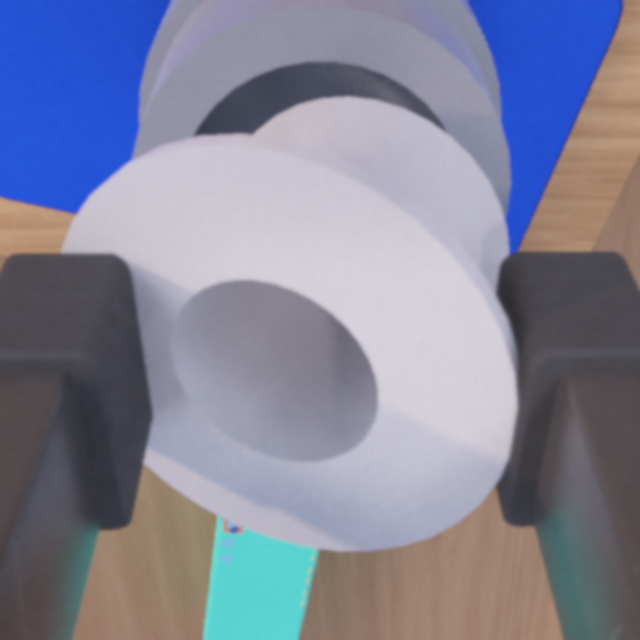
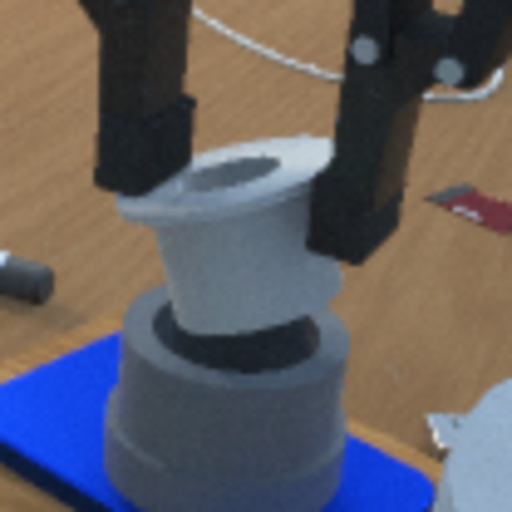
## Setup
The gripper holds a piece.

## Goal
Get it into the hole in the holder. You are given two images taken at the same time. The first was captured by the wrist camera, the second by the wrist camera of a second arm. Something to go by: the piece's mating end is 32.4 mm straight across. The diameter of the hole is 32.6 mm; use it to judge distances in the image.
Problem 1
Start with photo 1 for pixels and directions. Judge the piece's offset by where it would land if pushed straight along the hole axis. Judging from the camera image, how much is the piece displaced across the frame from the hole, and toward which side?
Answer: 4.3 mm toward the right
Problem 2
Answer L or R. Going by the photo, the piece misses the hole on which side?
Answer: R
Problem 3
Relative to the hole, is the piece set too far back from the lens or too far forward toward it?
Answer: Too far back from the lens, 1.0 mm.
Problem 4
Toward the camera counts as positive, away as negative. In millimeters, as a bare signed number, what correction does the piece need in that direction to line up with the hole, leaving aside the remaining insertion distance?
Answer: 1.0
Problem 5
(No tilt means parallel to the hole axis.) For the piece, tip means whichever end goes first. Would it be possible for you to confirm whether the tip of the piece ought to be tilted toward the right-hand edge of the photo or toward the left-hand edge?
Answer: It ought to be tilted toward the left-hand edge.
